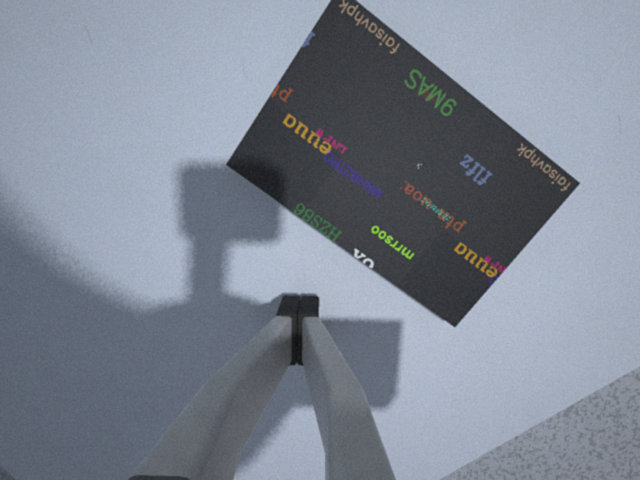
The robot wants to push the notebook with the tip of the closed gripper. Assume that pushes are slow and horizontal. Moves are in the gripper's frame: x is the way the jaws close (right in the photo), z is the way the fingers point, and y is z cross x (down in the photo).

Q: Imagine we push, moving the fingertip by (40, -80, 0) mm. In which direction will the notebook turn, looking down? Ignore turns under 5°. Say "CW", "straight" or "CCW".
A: CW
